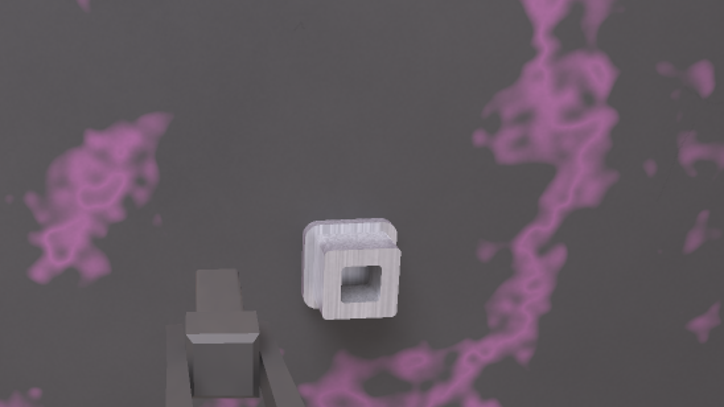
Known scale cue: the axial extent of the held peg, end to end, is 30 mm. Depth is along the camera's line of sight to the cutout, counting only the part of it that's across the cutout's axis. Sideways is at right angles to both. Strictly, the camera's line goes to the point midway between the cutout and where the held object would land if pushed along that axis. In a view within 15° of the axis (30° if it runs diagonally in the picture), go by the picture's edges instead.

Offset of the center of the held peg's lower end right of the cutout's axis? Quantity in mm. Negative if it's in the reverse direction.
-24.3
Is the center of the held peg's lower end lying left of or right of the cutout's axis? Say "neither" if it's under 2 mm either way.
left
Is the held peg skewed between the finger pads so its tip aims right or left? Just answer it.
right
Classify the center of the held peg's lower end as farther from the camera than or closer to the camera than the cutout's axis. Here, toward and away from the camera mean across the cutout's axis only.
closer
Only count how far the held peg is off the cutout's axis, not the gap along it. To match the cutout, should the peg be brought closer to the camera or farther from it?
Farther
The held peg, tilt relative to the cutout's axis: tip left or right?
right
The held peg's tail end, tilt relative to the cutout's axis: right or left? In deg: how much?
left, 3°
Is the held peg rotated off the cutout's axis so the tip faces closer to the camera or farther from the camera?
farther
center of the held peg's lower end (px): [217, 288]
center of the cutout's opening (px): [361, 284]
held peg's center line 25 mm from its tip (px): [222, 355]
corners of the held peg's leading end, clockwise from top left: [195, 269], [238, 268], [238, 307], [196, 308]
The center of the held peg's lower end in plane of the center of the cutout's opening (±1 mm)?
no
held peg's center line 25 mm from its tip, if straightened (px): [232, 355]
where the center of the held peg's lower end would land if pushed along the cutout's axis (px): [209, 251]
